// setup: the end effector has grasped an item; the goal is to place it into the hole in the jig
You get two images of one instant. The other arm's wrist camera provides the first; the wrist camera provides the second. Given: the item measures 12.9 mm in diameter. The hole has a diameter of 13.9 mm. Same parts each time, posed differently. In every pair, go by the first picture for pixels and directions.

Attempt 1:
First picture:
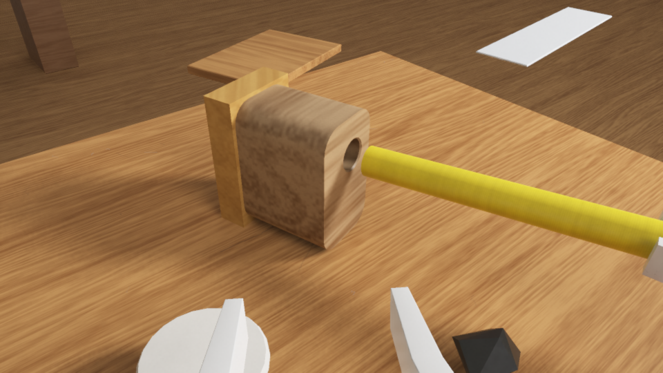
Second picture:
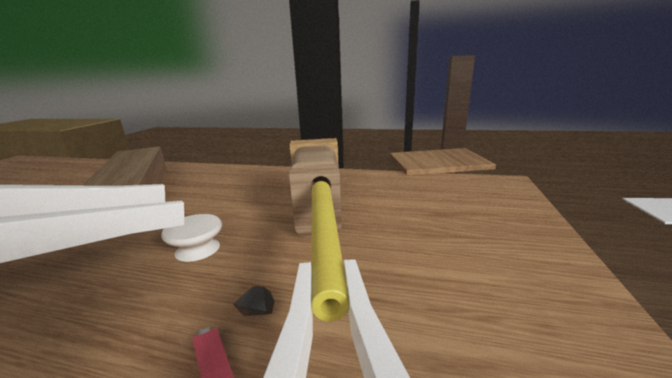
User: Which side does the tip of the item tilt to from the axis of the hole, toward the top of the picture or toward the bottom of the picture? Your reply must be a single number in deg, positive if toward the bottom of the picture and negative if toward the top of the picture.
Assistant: +3
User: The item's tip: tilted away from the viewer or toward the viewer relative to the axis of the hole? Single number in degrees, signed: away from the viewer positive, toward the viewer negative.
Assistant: +1
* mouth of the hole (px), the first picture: (352, 154)
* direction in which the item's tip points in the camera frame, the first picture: [-0.85, -0.27, 0.46]

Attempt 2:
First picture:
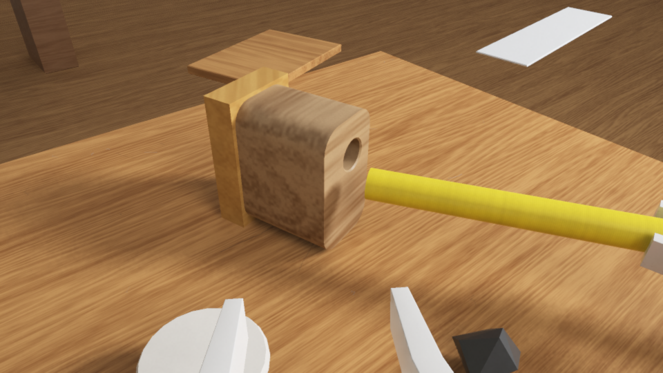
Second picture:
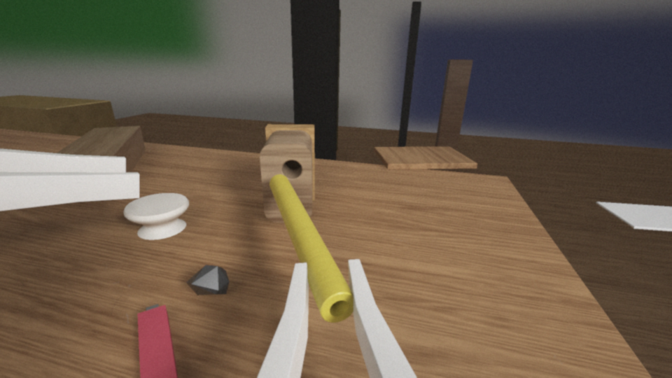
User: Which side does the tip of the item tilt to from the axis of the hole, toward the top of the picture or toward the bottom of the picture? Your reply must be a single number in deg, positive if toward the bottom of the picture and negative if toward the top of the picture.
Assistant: +9
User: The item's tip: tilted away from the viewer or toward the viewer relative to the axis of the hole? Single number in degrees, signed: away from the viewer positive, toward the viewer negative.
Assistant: -12
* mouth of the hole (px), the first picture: (352, 154)
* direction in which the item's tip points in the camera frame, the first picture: [-0.95, -0.18, 0.24]

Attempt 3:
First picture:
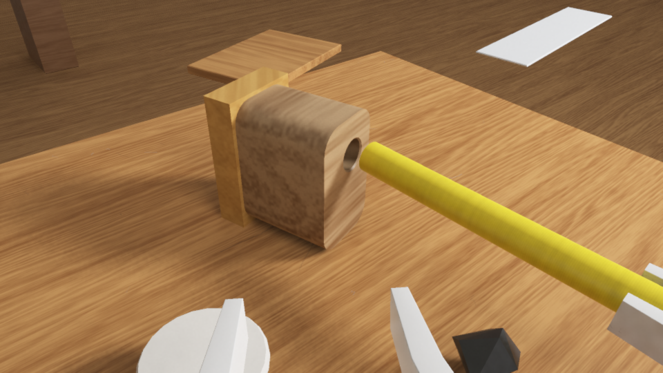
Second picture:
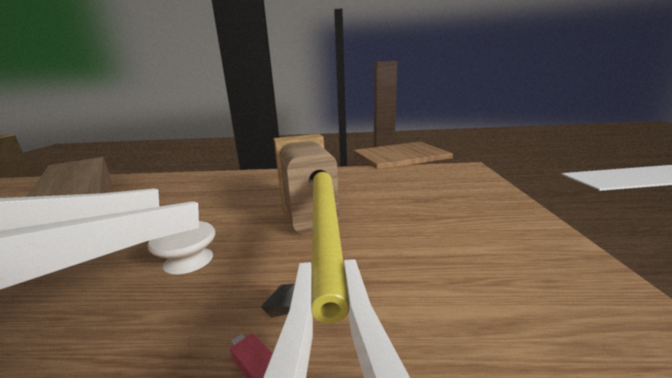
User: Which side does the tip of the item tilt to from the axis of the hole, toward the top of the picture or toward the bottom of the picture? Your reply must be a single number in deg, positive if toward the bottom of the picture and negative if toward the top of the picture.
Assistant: -8
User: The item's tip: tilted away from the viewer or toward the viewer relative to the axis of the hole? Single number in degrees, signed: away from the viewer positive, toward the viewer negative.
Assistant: +10
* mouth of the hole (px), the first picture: (352, 154)
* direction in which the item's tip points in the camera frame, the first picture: [-0.70, -0.44, 0.57]

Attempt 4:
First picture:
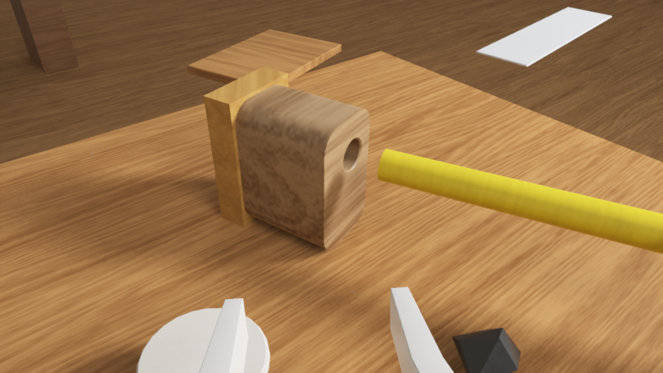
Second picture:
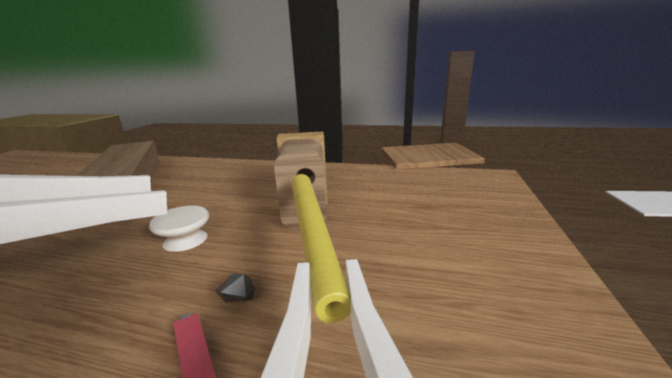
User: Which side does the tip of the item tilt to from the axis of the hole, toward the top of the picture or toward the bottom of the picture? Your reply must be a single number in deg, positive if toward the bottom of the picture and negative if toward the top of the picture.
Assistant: +4
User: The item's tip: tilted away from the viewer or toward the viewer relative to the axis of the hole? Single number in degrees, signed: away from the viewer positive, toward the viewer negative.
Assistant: -6
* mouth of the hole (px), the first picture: (352, 154)
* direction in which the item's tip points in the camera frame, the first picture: [-0.90, -0.25, 0.34]

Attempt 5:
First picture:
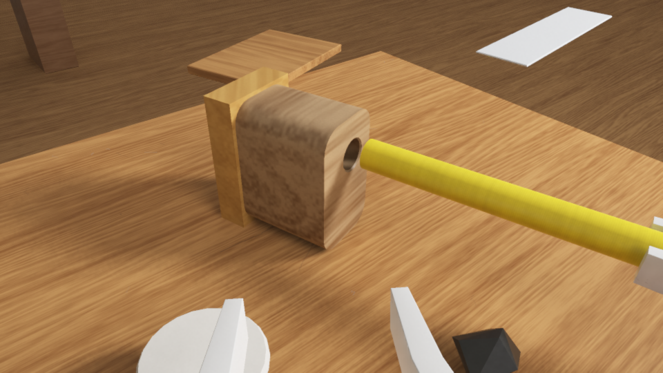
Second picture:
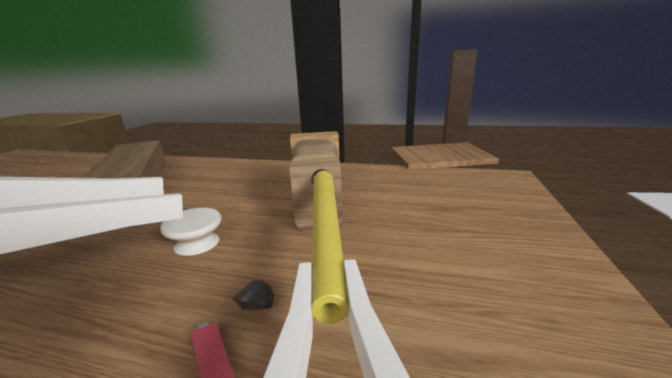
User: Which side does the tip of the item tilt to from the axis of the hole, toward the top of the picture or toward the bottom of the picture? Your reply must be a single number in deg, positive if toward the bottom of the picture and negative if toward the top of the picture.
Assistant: 0
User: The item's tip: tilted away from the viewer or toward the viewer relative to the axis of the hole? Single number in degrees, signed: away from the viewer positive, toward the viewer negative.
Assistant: 0
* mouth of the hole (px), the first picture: (352, 154)
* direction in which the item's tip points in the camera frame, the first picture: [-0.84, -0.33, 0.43]
